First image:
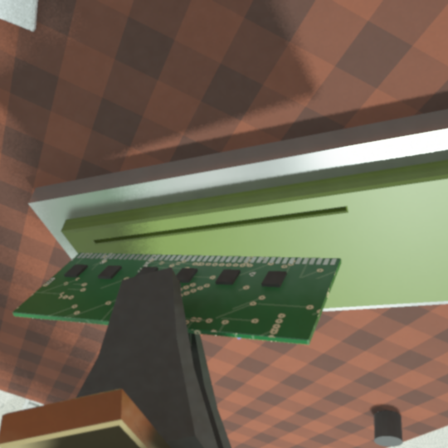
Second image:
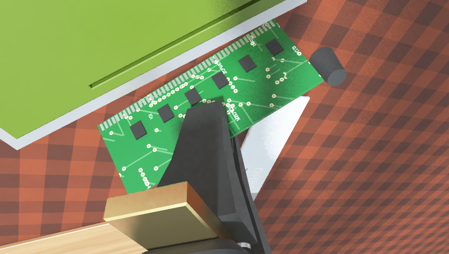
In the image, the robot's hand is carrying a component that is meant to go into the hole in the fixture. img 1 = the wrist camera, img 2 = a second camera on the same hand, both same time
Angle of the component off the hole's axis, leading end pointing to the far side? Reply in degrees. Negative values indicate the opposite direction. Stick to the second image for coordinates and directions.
-18.6

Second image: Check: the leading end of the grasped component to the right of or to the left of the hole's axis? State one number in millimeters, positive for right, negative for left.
0.9

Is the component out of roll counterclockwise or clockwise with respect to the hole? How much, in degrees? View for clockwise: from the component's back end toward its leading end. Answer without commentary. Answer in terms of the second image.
Clockwise, 2.4°

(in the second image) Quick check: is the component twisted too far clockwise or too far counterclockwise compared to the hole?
clockwise

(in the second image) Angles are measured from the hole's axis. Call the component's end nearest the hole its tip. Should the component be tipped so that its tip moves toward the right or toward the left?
Its tip should move toward the right.

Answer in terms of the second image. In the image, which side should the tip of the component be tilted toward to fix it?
Right

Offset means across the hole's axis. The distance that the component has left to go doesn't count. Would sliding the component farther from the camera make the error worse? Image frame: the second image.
Yes
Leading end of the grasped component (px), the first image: (194, 257)
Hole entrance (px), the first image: (207, 227)
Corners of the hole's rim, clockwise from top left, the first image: (97, 240), (339, 208), (340, 212), (99, 244)
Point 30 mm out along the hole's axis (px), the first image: (193, 295)
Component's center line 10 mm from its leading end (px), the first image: (182, 272)
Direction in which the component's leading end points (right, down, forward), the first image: [0.42, -0.56, 0.71]
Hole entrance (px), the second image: (174, 43)
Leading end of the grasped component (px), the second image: (186, 72)
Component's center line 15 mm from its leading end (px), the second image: (201, 96)
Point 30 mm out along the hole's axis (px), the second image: (186, 80)
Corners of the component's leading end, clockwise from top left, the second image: (101, 122), (268, 20), (269, 23), (103, 123)
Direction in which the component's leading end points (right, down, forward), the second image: [-0.49, -0.78, 0.39]
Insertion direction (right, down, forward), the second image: [-0.27, -0.69, 0.67]
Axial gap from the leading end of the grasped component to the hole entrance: 17.9 mm
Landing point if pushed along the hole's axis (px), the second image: (179, 51)
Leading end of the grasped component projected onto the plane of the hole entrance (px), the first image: (203, 217)

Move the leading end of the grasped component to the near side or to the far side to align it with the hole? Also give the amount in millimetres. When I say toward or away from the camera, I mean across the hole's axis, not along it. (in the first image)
Far side, 4.5 mm

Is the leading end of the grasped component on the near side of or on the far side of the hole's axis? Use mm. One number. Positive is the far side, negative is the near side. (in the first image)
-4.5

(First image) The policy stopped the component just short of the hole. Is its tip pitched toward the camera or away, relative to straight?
Its tip is pitched away from the camera.

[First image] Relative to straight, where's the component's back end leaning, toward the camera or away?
It's leaning toward the camera.
